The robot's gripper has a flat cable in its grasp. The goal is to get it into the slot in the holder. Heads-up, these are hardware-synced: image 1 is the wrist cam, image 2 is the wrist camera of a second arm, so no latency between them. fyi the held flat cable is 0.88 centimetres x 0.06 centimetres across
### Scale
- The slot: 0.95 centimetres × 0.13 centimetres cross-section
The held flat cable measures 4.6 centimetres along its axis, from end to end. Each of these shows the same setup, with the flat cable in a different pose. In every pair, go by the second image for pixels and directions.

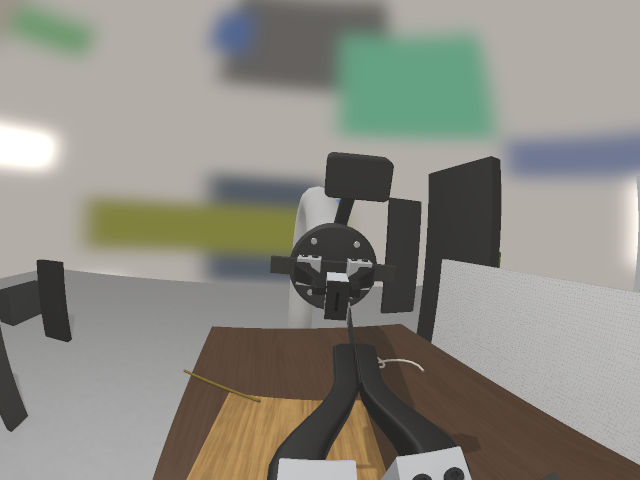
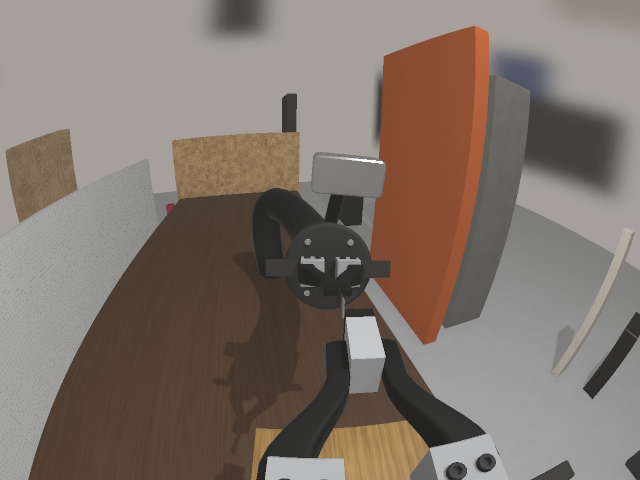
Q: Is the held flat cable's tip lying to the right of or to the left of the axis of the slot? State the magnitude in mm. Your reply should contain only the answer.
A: Left, 4.5 mm

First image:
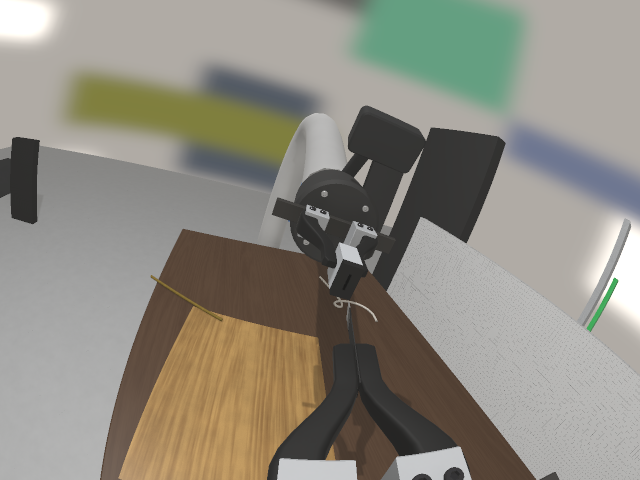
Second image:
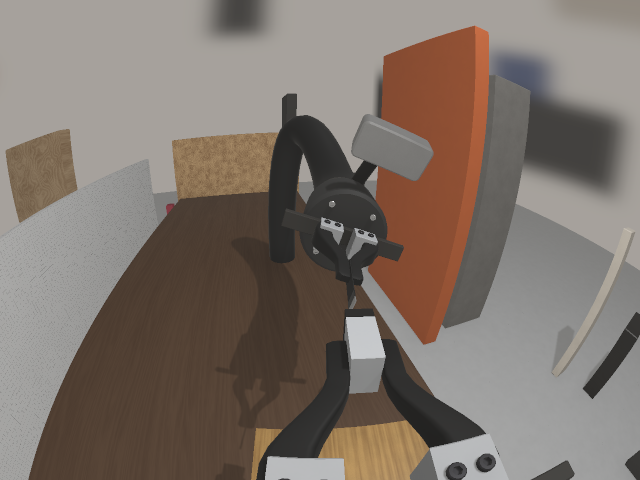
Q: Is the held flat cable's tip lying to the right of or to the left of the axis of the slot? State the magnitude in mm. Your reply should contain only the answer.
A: Left, 0.5 mm

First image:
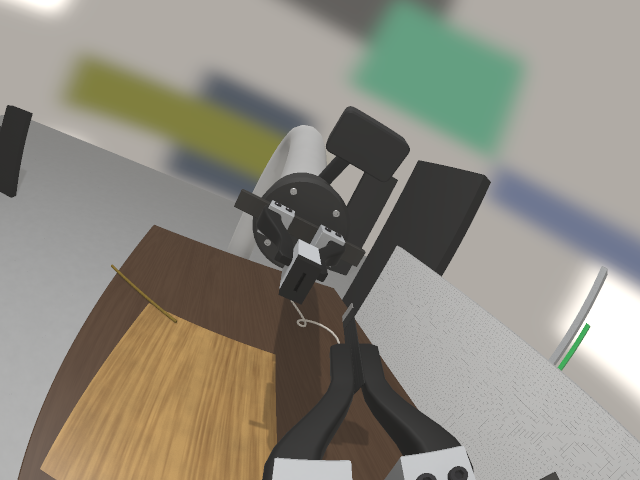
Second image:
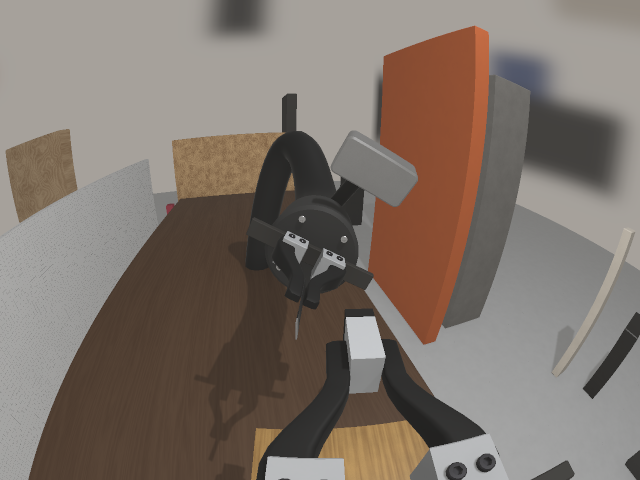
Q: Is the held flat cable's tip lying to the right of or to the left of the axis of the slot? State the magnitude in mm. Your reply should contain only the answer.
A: Left, 25.5 mm

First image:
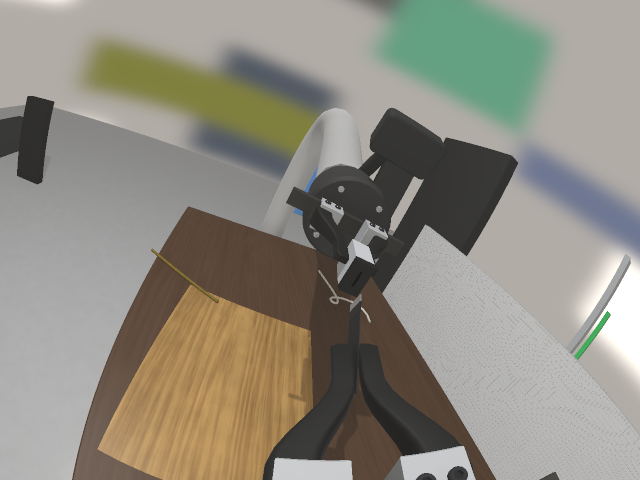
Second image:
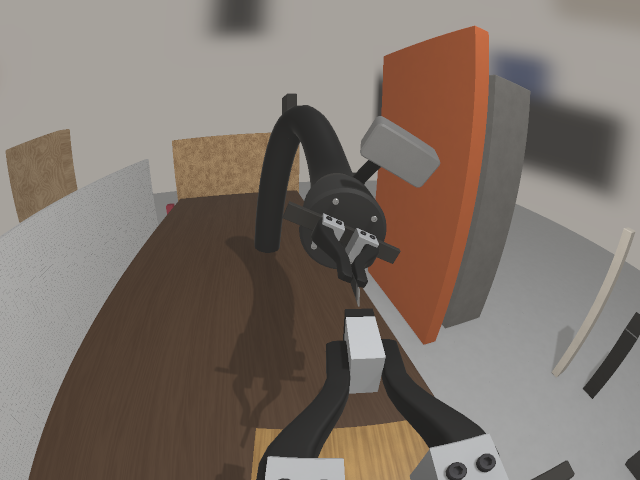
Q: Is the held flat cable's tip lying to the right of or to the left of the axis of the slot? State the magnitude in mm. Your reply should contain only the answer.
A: Right, 3.4 mm

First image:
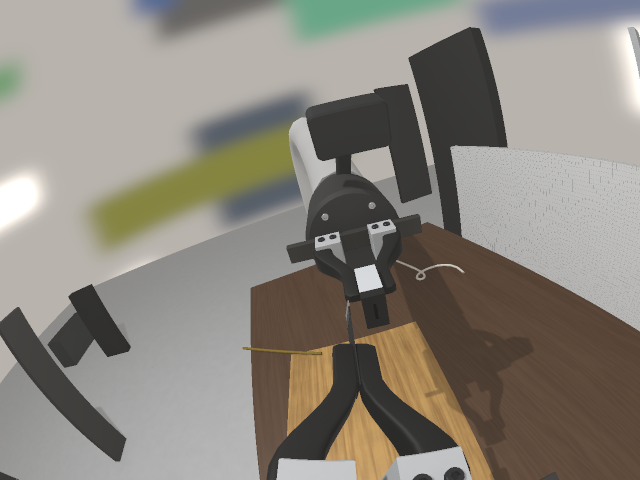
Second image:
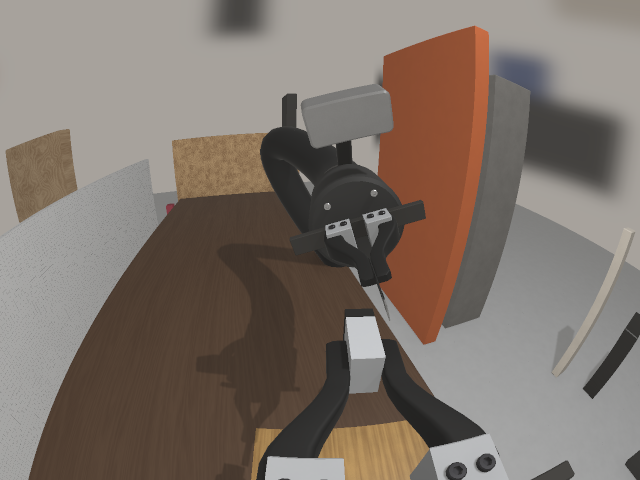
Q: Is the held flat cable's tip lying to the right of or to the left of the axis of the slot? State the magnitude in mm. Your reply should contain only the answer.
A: Right, 13.9 mm
